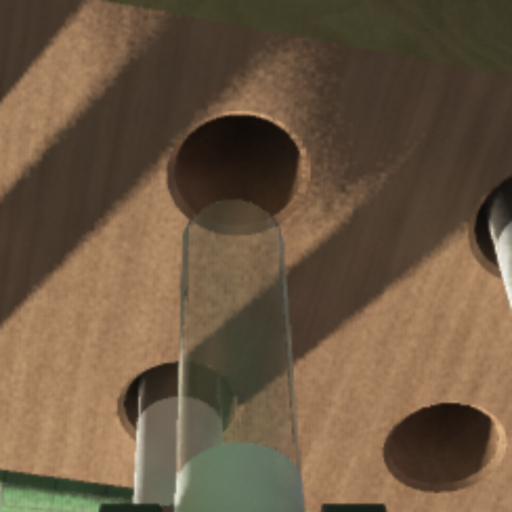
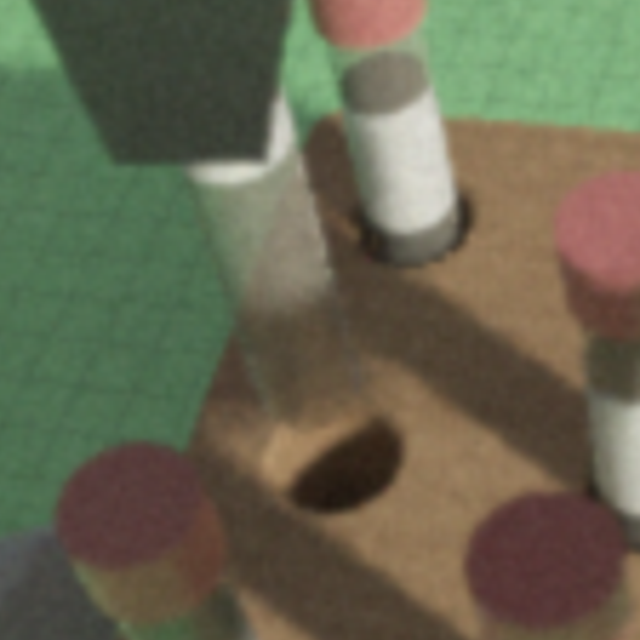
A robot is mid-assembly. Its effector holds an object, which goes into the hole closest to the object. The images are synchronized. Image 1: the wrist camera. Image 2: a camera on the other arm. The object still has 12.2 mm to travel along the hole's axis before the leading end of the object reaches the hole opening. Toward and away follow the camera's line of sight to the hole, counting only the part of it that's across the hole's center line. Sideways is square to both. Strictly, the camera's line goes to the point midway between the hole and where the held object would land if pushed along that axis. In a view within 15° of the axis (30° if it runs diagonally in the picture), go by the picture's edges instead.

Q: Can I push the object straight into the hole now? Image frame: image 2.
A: Yes. It's lined up and straight, so guide it straight in.
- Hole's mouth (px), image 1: [238, 175]
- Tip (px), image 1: [232, 239]
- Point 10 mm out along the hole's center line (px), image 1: [240, 226]
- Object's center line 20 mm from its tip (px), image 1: [235, 362]
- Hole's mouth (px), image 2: [335, 455]
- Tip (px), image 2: [312, 393]
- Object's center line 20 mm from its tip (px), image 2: [271, 265]
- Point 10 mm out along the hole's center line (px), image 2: [317, 399]
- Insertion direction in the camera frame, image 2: [0.05, 0.60, 0.79]
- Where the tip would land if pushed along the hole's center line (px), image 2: [334, 462]
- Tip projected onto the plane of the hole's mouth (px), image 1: [230, 175]
